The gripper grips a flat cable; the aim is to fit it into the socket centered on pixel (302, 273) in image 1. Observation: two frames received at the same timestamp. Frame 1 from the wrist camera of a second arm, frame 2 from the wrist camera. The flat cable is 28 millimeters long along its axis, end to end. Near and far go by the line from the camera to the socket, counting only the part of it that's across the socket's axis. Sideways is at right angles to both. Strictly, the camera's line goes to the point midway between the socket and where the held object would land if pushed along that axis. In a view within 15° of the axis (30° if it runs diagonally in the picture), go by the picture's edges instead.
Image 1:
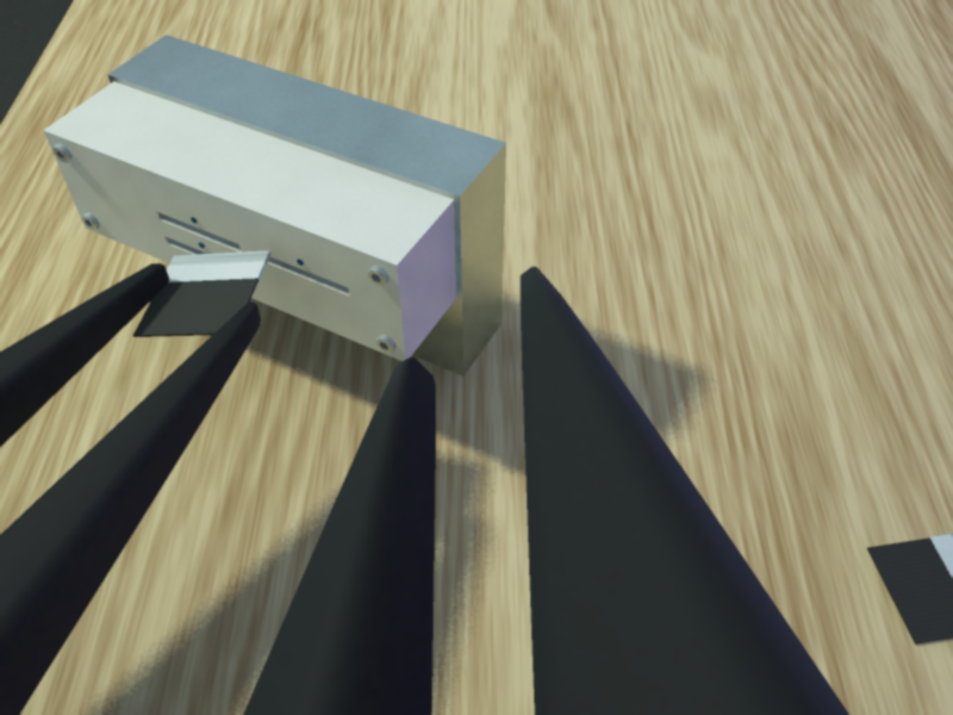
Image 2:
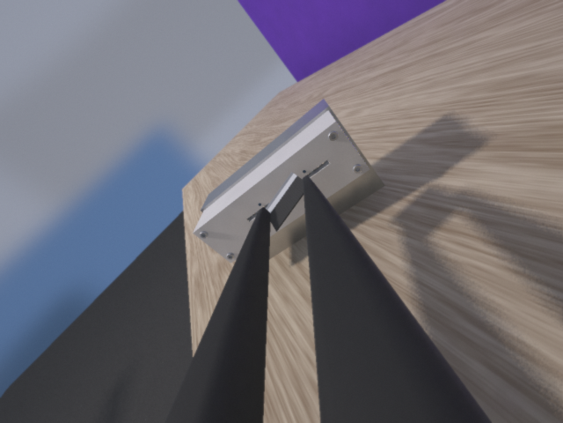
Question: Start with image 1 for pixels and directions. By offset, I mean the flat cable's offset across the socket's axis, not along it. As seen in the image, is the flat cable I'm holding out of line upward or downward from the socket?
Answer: upward
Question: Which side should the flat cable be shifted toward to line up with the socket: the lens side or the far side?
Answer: the lens side
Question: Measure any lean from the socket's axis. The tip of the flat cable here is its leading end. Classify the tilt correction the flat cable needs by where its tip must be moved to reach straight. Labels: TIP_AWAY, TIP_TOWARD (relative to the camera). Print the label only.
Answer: TIP_TOWARD
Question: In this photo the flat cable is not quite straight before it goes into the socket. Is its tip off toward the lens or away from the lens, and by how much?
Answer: Away from the lens, 12°
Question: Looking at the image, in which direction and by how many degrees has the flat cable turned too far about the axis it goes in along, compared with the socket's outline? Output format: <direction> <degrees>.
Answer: counterclockwise 12
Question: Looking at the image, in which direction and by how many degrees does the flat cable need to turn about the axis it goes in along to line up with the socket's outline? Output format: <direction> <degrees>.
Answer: clockwise 12
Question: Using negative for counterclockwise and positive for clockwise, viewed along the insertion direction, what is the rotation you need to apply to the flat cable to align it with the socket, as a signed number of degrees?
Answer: +12°
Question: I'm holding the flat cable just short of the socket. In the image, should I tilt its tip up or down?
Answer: Down
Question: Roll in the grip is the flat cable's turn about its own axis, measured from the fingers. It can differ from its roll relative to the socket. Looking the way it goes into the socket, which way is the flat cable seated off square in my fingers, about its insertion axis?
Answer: Counterclockwise
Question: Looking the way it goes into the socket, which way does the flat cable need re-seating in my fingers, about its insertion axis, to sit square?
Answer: Clockwise
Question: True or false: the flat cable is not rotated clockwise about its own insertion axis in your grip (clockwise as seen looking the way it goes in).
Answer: True
